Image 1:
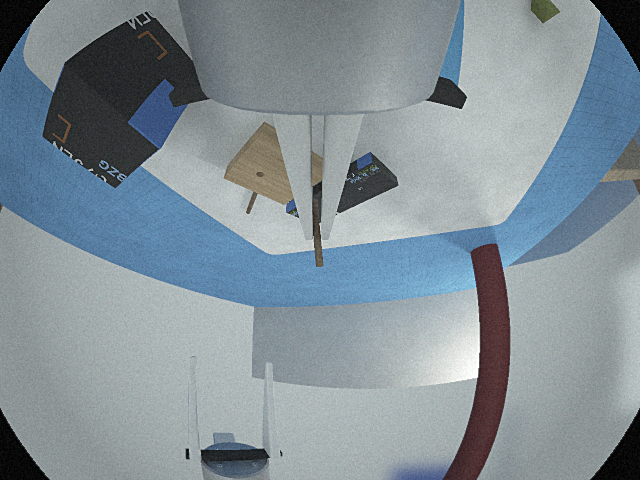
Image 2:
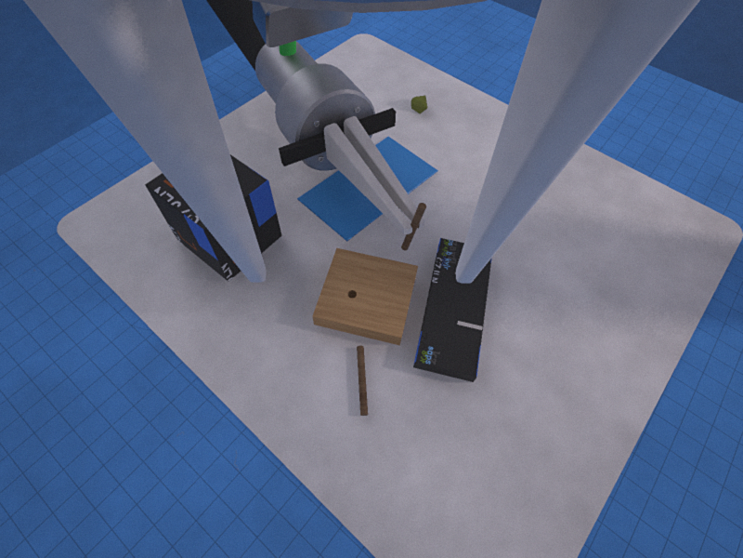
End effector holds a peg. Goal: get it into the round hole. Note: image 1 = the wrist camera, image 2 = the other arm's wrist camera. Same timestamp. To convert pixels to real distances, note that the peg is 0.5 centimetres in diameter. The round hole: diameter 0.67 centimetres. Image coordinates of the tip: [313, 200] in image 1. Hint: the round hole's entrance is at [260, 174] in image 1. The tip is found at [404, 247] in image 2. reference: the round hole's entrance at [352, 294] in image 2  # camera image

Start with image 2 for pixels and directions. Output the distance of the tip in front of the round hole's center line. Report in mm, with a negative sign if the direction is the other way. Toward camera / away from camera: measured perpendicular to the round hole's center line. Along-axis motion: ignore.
-26

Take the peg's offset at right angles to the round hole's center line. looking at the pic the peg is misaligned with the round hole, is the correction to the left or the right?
to the left

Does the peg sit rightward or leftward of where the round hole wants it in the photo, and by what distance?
Rightward, 35 mm

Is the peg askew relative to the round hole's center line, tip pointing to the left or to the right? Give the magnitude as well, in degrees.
Left, 8 degrees

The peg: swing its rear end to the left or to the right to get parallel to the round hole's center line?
Left

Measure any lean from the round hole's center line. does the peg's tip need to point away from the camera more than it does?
no

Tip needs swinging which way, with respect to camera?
Toward the camera.
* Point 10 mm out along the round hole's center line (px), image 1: [258, 184]
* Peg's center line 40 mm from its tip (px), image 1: [318, 255]
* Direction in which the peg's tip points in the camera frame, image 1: [-0.09, -0.95, 0.29]
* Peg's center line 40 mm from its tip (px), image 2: [419, 213]
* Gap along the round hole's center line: 27 mm
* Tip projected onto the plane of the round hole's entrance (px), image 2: [401, 268]
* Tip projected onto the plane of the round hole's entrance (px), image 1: [314, 171]

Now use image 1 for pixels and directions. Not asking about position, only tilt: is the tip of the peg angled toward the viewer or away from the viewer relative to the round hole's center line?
Toward

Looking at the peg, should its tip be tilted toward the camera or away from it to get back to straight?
away

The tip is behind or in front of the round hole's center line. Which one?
In front
